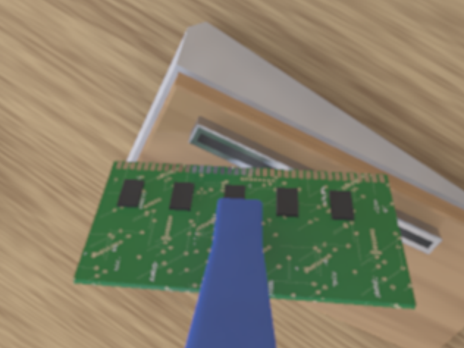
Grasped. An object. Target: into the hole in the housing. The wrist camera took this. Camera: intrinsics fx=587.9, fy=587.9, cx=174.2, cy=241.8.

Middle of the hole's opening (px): [319, 193]
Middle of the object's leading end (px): [246, 169]
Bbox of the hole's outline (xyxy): [197, 133, 432, 248]
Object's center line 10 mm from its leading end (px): [245, 190]
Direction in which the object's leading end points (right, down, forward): [0.13, -0.68, 0.72]
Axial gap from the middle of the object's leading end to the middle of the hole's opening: 2.3 mm
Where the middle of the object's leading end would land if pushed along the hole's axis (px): [247, 165]
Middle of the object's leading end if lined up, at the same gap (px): [319, 197]
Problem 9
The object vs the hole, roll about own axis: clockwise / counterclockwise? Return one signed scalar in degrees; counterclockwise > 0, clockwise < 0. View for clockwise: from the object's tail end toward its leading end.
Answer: 25
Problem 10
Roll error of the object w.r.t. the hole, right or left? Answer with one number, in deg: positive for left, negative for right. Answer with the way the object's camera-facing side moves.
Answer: 25
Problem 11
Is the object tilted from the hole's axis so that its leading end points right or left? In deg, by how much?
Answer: Right, 1°
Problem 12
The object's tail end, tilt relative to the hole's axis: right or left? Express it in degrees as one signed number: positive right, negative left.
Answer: -1
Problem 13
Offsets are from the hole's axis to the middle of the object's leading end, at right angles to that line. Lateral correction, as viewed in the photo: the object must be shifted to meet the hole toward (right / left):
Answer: Right
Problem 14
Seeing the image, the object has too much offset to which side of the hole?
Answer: The left
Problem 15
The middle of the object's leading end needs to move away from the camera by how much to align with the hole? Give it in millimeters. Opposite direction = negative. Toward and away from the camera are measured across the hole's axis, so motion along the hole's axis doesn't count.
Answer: 11.2
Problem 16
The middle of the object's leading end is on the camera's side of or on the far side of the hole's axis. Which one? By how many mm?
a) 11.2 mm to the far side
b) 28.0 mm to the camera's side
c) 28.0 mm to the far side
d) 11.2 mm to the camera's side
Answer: d
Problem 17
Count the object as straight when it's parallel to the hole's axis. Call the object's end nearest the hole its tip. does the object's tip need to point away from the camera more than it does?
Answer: yes
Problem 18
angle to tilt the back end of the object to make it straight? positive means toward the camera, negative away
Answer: +6°
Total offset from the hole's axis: 23.2 mm
